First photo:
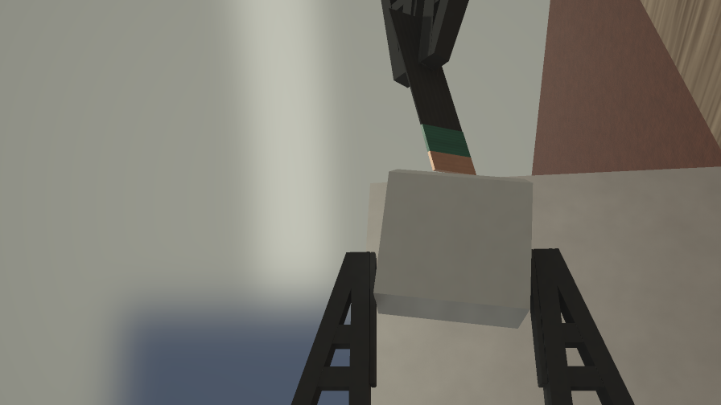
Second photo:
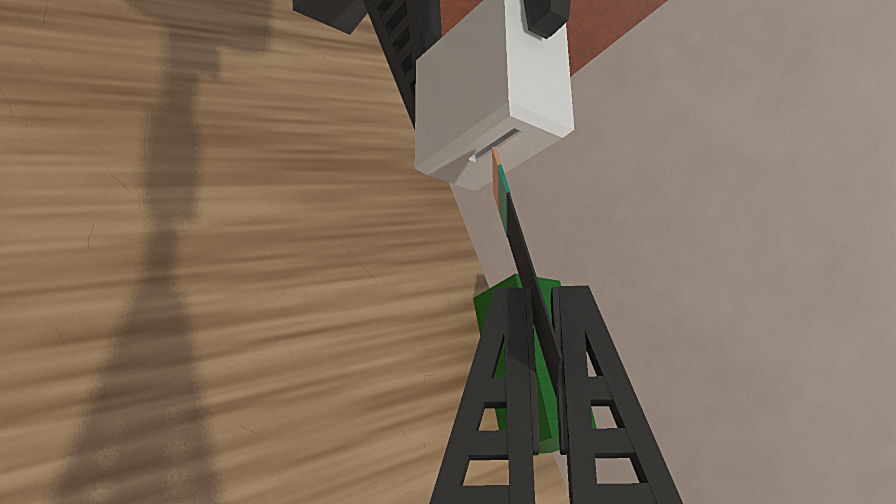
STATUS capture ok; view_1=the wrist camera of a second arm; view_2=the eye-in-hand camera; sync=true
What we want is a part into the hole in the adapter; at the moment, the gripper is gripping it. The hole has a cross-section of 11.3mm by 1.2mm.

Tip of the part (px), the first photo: (455, 173)
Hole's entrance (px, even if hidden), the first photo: (442, 181)
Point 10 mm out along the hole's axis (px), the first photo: (446, 135)
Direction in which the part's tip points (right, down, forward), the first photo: [0.20, 0.89, -0.41]
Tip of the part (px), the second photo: (494, 170)
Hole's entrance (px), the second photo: (494, 145)
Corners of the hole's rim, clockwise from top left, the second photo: (469, 159), (514, 129), (520, 131), (475, 161)
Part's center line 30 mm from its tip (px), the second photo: (541, 321)
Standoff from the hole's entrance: 2.9 mm
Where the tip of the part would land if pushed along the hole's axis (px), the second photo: (493, 155)
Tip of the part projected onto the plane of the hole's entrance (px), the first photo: (454, 186)
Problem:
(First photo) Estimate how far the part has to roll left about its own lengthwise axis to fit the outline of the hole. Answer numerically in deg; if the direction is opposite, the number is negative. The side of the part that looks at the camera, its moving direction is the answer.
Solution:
38.2
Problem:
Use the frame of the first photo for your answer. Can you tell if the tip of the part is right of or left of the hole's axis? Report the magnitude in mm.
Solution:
Right, 2.3 mm
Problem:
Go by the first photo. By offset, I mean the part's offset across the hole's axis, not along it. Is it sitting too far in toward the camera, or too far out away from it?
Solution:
Too far out away from it
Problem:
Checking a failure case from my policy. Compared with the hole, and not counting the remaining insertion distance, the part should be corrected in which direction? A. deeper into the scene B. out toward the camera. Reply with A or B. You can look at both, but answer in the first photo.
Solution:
B
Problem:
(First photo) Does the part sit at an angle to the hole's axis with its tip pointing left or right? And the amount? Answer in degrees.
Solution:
Right, 18.9 degrees
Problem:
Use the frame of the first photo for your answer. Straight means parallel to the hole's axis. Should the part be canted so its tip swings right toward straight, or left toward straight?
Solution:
Left
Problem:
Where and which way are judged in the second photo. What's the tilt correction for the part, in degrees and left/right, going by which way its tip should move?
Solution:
11.3° right
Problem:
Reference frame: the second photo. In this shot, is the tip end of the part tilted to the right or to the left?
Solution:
It's tilted to the left.
